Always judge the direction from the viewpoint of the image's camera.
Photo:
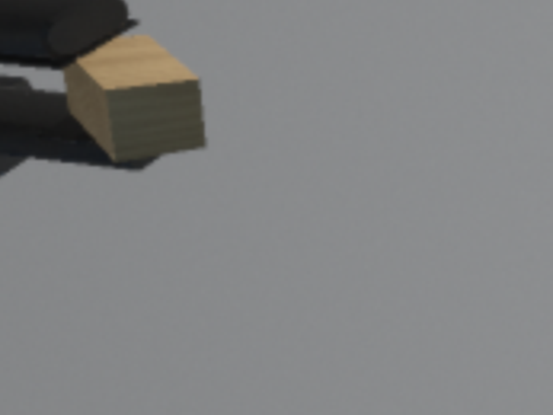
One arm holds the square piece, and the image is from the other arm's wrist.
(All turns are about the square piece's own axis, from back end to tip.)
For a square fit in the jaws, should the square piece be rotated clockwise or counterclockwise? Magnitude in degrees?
Counterclockwise, 19 deg

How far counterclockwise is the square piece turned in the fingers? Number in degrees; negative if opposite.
-19
